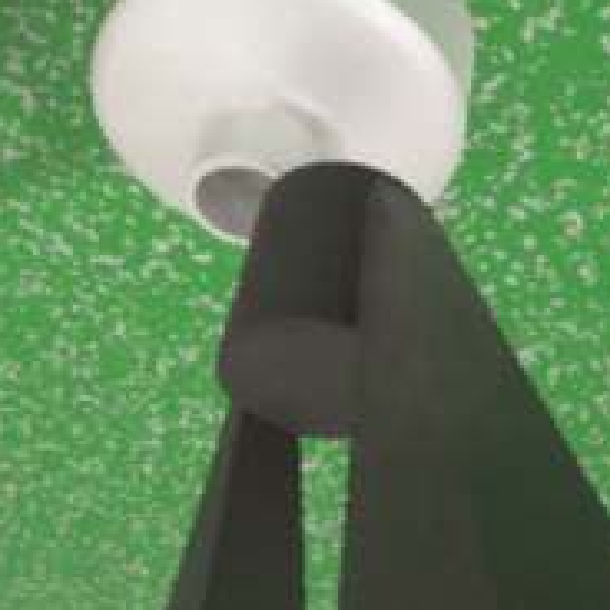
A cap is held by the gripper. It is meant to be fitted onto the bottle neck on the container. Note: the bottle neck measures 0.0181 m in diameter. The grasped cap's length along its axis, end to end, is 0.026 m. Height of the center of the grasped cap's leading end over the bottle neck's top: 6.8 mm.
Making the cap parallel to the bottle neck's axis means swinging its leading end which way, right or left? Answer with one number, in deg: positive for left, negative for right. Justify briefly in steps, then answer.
Leading end at [346, 224]
20 mm back along its center line: [321, 343]
If it were straight, that would be at [318, 347]
The difference has a component of 2.1 px right
At about 8.51 px/mm, that's 2.1 / 8.51 = 0.2 mm
Its back end leans asin(0.2 / 20) = 1° that way, so its leading end points left
Answer: -1

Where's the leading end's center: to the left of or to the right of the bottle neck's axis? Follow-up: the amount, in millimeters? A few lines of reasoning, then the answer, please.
Leading end at [346, 224], bottle neck at [245, 204]
Gap along the axis ≈ 6.8 mm
Pushed straight on, it lands at [354, 187]
Its miss has a component of 100.7 px right
Scale that way ≈ 7.38 px/mm
Offset = 100.7 / 7.38 = 13.6 mm
Answer: 13.6 mm right

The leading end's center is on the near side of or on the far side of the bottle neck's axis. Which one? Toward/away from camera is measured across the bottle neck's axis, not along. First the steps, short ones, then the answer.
Leading end at [346, 224], bottle neck at [245, 204]
Gap along the axis ≈ 6.8 mm
Pushed straight on, it lands at [354, 187]
Its miss has a component of 44.2 px to the near side
Scale that way ≈ 4.99 px/mm
Offset = 44.2 / 4.99 = 8.9 mm
Answer: near side

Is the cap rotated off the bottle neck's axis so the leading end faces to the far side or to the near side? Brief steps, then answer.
If it were straight, the cap would be seen about 48° from end-on
It's seen about 46° from end-on
Its back end leans 48 - 46 = 2° to the near side, so its leading end points to the far side
Answer: far side

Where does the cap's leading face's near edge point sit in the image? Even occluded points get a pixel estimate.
[365, 162]

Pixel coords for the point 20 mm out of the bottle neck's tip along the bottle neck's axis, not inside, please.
[210, 316]
